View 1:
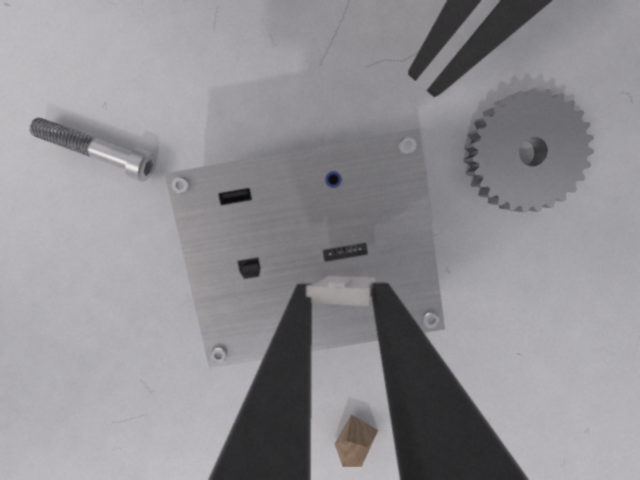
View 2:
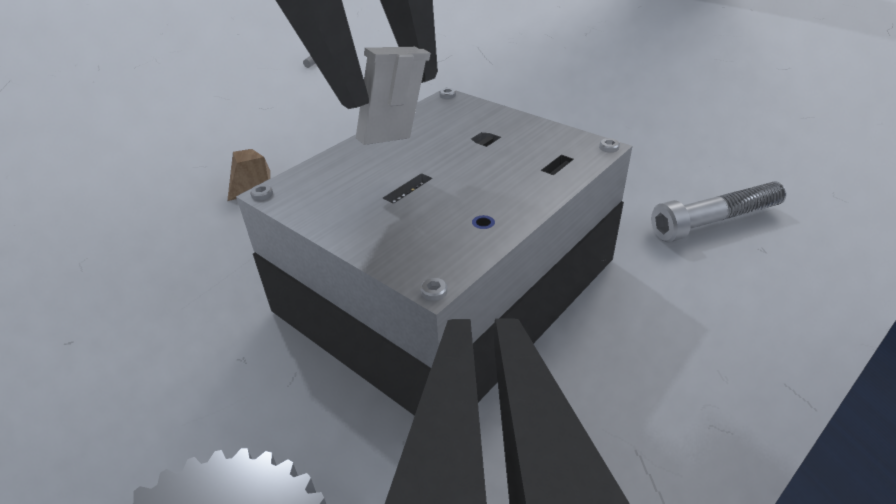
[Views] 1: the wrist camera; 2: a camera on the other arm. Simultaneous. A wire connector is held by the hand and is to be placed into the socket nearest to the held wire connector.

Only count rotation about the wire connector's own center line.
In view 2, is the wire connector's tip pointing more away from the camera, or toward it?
away
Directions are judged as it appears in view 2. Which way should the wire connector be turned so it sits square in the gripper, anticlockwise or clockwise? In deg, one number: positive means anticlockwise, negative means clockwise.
+1
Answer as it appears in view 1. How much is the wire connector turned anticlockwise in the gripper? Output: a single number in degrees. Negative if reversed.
-1
